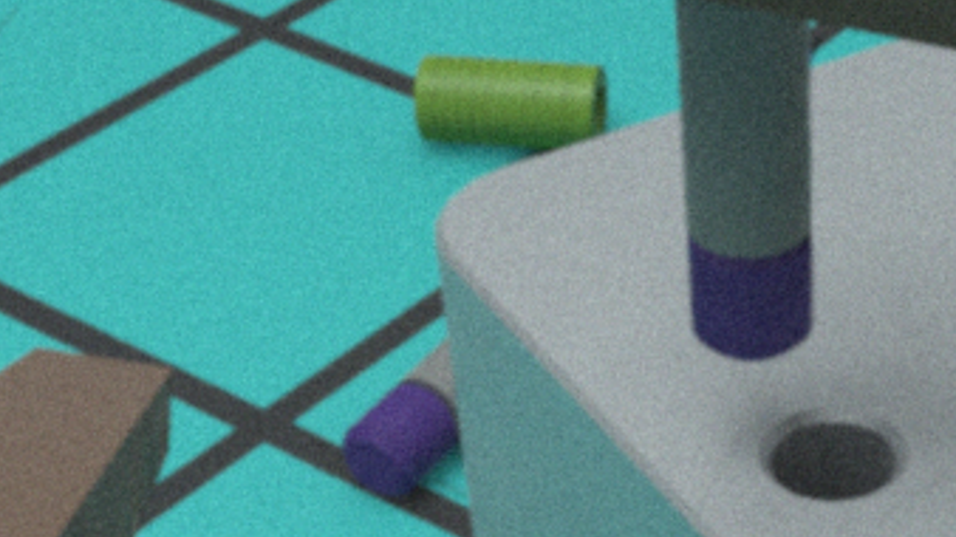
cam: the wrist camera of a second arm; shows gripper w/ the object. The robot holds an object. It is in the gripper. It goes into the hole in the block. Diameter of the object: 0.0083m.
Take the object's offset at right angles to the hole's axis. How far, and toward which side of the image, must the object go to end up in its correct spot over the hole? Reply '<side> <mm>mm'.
right 5.4mm
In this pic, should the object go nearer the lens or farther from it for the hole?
Nearer
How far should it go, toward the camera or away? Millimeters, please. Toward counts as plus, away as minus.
+0.7 mm
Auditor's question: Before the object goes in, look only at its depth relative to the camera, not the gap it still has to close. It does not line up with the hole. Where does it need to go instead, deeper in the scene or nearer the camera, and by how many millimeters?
Nearer the camera, 0.7 mm
